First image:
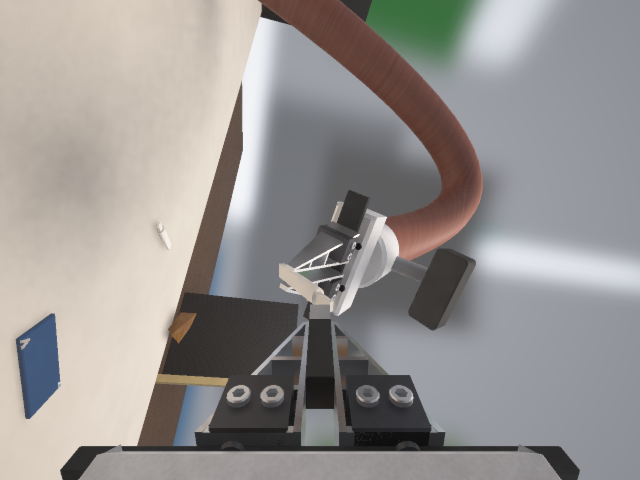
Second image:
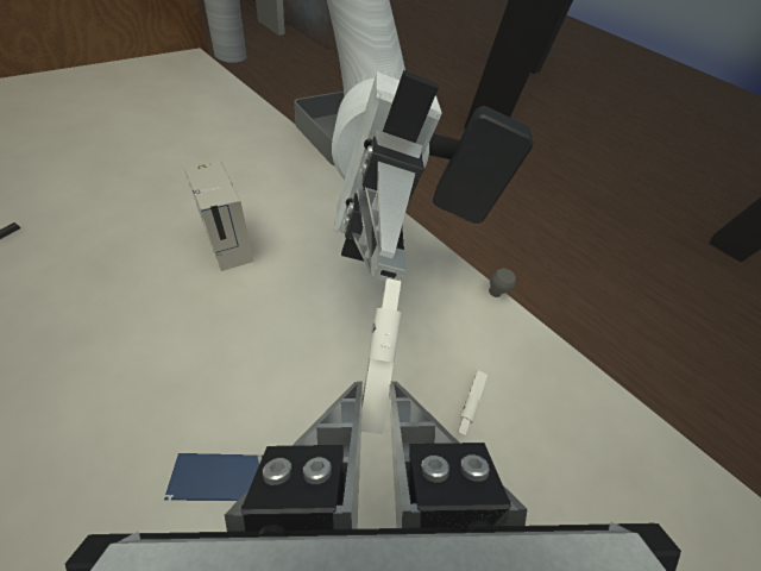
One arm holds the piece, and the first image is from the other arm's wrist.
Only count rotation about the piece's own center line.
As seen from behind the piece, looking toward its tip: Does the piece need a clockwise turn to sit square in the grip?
no
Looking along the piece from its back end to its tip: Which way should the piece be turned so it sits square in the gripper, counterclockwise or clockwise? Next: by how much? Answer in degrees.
counterclockwise, 11.2°
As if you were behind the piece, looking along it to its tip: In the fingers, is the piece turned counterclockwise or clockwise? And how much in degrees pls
clockwise, 11.2°
